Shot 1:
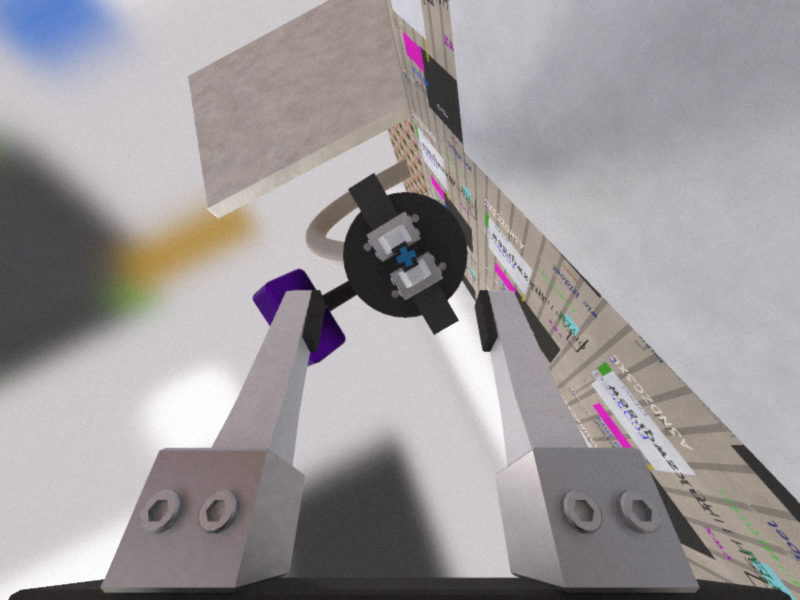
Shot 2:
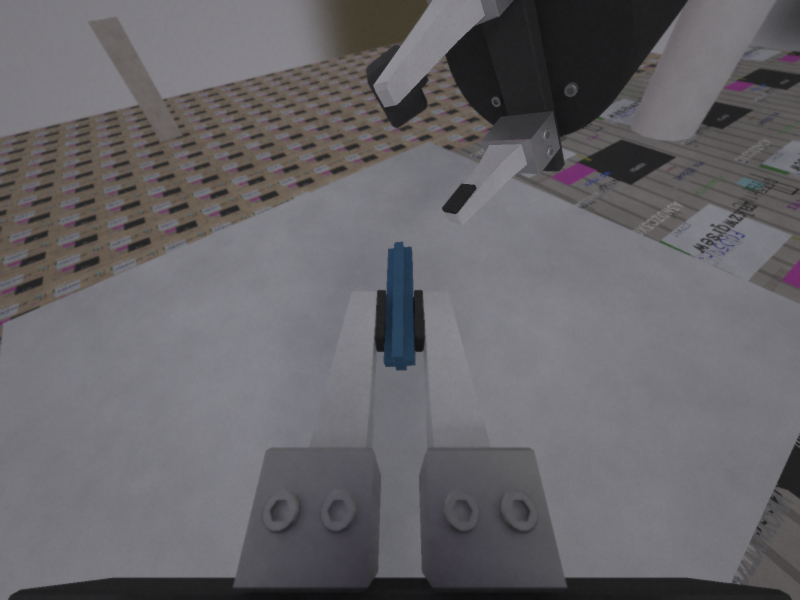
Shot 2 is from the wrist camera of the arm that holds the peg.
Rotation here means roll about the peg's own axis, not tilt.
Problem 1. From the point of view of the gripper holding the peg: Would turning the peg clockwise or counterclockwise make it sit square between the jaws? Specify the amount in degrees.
Clockwise, 8°
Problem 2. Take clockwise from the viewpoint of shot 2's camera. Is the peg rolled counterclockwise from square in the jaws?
Yes
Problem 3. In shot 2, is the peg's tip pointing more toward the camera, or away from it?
Away
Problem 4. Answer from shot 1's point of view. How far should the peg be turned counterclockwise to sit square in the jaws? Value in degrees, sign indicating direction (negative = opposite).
8
